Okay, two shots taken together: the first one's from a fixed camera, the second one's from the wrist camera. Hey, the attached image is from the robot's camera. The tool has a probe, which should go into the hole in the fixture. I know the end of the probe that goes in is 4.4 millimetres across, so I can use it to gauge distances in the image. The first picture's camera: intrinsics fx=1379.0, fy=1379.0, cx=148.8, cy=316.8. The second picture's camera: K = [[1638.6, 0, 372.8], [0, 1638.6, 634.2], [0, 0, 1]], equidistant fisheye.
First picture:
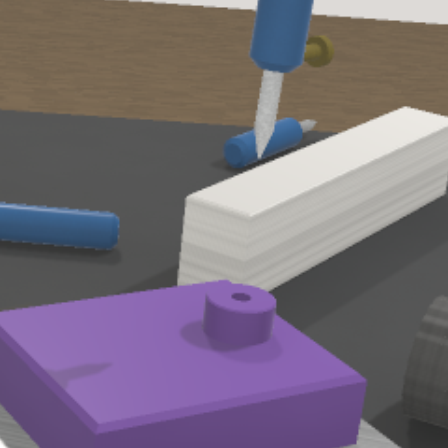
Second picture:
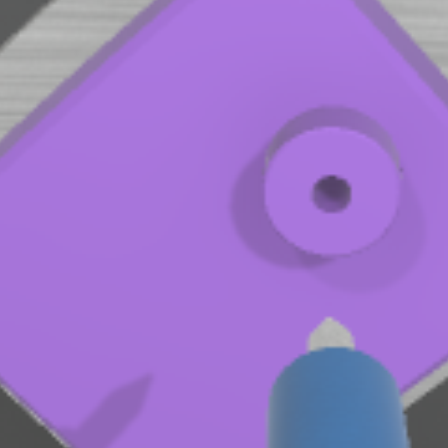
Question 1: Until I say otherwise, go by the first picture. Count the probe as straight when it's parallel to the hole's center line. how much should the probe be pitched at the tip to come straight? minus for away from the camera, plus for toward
-4°
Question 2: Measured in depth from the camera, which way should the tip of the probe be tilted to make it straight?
Away from the camera
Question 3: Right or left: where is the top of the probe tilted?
right
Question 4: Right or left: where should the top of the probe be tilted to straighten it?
left
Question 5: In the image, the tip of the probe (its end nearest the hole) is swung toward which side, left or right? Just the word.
left
